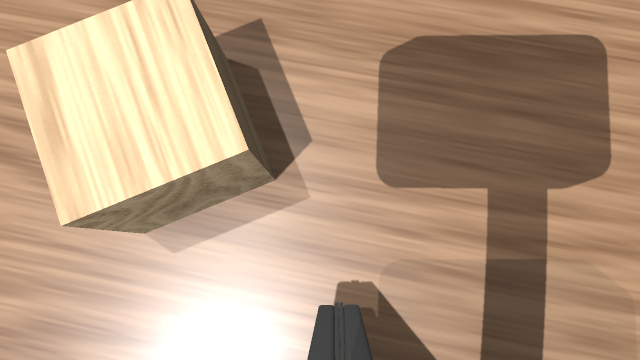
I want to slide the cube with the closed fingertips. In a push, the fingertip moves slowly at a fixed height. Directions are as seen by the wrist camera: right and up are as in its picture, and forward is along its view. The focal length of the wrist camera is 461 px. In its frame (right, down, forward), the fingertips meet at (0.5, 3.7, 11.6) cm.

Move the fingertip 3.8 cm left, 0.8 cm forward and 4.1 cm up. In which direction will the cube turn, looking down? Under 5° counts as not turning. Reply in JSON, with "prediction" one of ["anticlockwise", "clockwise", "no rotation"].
{"prediction": "no rotation"}

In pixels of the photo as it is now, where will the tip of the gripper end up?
(198, 164)
